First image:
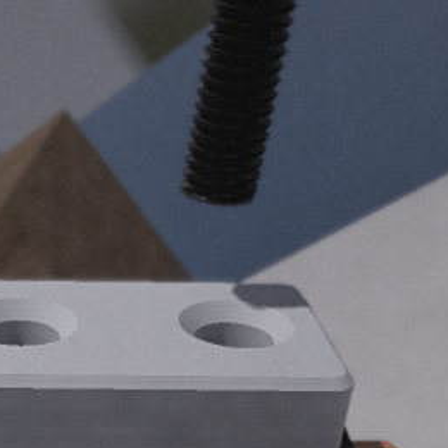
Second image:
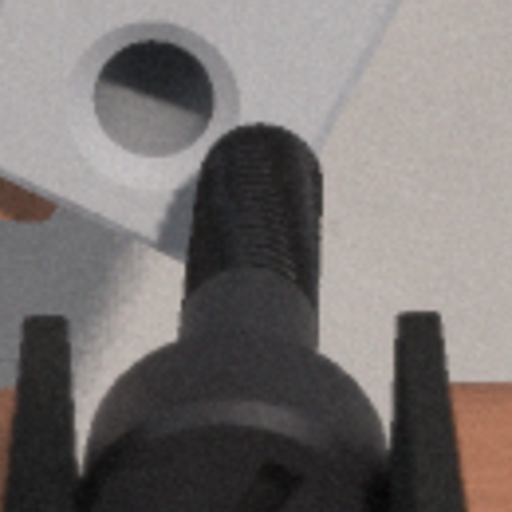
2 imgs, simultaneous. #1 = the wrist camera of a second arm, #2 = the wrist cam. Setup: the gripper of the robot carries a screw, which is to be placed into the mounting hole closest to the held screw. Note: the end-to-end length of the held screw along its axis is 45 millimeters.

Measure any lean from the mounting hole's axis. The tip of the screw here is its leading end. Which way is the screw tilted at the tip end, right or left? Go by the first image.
Left
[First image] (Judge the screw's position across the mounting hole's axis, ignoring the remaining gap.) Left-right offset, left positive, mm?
4 mm
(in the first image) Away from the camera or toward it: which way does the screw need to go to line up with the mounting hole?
toward
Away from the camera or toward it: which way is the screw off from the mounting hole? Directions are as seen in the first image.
away
